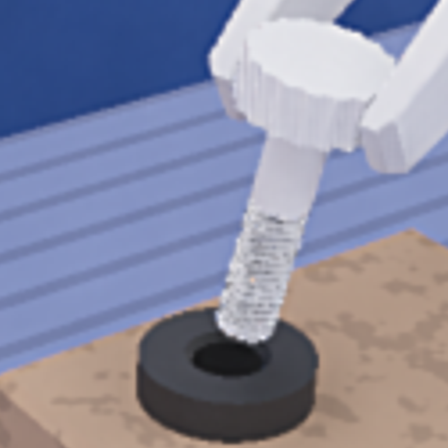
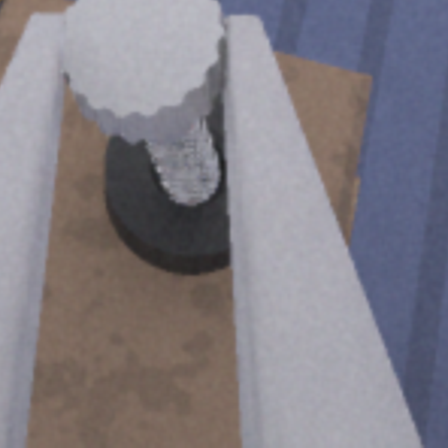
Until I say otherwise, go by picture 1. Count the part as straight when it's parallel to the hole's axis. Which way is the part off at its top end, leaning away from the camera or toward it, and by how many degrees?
Toward the camera, 4°
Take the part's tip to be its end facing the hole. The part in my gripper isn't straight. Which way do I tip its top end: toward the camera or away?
Away from the camera.
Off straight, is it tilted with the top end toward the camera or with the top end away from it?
Top toward
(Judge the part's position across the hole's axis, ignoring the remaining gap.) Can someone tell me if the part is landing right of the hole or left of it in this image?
It's landing right of it.
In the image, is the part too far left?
No
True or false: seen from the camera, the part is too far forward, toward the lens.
False
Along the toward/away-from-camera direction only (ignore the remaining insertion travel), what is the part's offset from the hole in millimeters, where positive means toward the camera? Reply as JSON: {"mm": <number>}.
{"mm": -1.8}
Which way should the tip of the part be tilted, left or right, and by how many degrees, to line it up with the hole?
Right, 10 degrees
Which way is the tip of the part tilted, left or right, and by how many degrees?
Left, 10 degrees
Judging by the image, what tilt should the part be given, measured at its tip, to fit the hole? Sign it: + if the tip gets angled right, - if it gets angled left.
10°
